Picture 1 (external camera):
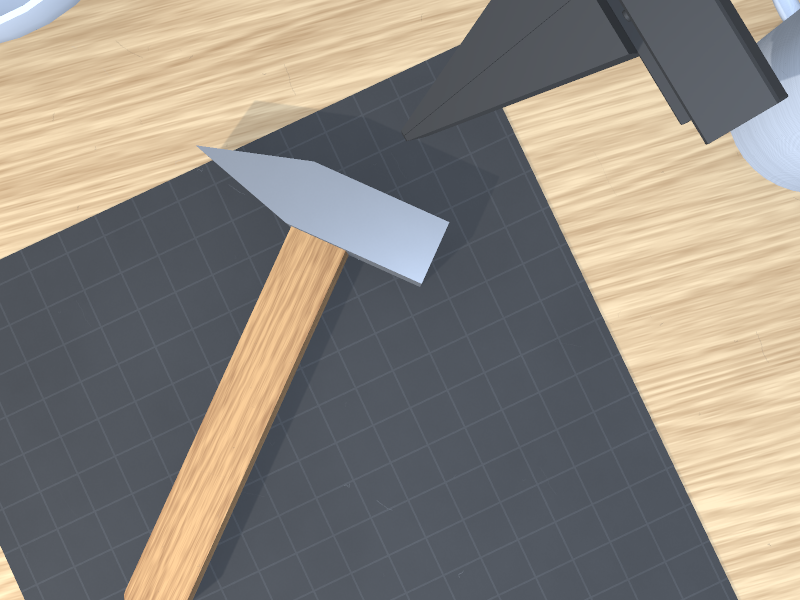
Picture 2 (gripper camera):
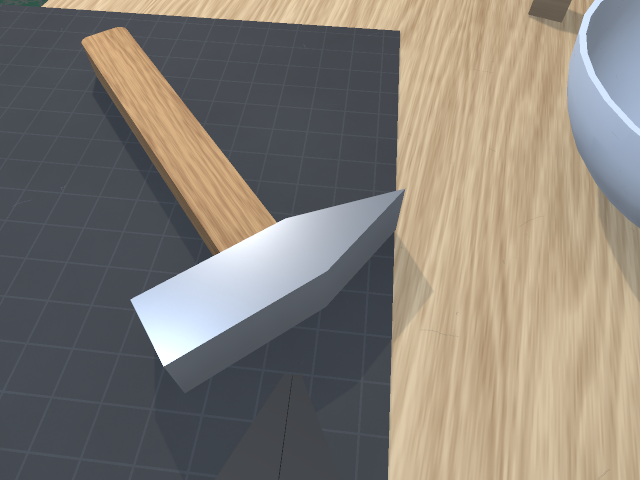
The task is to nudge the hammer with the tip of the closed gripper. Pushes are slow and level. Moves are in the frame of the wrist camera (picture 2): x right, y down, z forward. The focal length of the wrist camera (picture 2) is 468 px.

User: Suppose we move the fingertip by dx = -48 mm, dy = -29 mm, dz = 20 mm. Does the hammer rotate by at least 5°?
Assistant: Yes

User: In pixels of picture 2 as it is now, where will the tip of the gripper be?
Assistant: (174, 302)

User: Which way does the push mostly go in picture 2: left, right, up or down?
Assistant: left

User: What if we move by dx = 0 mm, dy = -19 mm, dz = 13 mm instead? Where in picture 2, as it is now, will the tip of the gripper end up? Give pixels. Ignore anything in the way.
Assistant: (295, 331)

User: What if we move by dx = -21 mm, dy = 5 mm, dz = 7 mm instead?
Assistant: (237, 401)

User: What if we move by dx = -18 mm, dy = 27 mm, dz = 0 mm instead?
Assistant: (242, 471)

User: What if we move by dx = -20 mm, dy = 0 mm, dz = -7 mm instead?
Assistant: (233, 398)
